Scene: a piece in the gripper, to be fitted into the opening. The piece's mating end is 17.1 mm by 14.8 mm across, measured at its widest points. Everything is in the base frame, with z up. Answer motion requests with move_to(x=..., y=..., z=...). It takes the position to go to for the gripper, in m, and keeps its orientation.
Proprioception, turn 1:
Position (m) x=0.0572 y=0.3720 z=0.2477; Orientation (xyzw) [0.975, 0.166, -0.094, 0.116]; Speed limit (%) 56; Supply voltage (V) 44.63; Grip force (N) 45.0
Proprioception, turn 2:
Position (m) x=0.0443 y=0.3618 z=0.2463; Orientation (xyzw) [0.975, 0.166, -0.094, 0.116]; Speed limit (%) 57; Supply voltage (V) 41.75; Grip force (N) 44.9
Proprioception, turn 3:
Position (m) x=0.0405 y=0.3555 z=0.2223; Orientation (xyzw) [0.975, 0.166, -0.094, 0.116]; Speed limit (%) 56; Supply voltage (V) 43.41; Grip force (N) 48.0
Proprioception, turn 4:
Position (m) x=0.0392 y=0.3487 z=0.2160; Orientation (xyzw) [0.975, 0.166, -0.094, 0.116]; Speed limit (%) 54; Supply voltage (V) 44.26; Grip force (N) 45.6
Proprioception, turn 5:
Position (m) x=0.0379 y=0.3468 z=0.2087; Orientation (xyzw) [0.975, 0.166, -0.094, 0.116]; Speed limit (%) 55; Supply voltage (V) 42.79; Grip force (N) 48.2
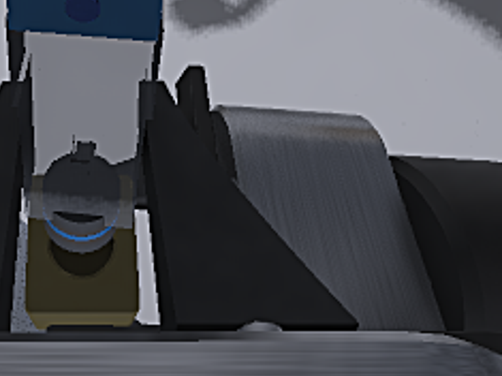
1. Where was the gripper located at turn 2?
x=0.0443 y=0.3618 z=0.2463

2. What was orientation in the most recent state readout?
[0.975, 0.166, -0.094, 0.116]
